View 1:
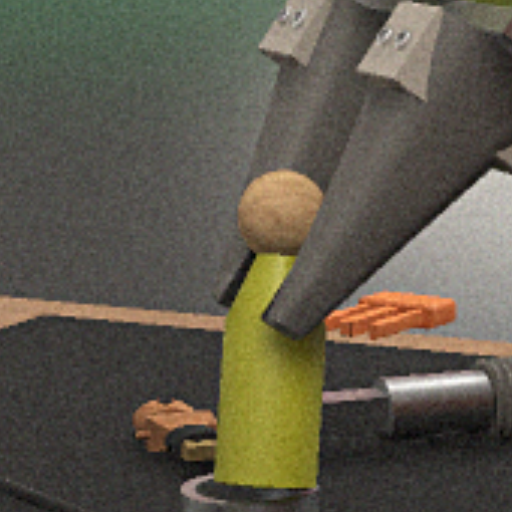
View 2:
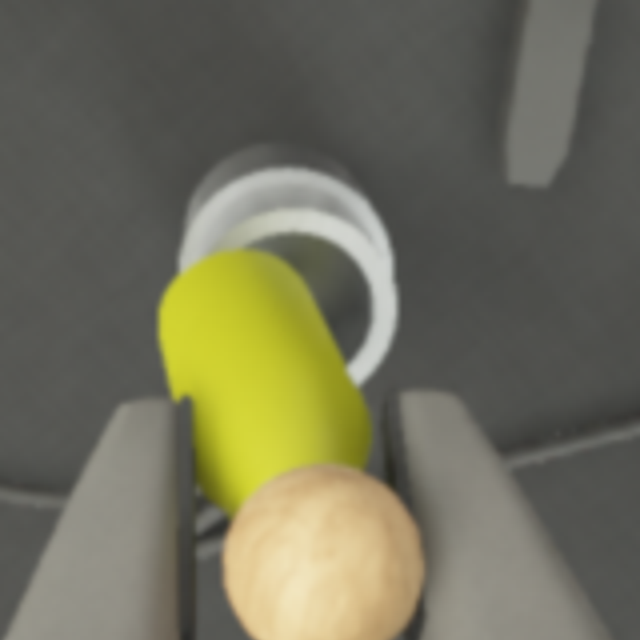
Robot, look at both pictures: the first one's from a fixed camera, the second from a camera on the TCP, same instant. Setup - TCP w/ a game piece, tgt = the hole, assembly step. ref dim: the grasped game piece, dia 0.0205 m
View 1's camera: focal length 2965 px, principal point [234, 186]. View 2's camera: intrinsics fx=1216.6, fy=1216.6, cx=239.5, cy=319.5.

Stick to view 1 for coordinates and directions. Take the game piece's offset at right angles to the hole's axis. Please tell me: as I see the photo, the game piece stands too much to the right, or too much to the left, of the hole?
Too much to the right
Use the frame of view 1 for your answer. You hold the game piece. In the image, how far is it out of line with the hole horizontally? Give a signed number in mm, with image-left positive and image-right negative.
-3 mm
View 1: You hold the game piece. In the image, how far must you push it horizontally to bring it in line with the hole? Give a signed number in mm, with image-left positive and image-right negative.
+3 mm
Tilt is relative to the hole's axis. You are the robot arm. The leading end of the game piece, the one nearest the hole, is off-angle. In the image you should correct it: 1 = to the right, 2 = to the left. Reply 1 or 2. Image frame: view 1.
1
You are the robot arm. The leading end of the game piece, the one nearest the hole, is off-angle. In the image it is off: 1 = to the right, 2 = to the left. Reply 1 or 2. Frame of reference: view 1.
2
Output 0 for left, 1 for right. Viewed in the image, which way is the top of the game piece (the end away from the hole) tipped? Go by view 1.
1
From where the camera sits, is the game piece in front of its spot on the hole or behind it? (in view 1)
in front
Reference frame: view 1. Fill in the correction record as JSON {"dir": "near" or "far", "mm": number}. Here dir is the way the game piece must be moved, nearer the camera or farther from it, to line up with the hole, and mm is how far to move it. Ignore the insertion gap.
{"dir": "far", "mm": 7}
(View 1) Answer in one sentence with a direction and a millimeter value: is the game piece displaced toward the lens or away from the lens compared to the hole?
It is displaced 7 mm toward the lens.
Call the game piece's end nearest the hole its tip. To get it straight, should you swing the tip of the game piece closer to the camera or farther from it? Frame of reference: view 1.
farther
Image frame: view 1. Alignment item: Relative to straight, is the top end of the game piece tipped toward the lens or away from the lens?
The top end is tipped 11° away from the lens.
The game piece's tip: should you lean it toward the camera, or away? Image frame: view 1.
away
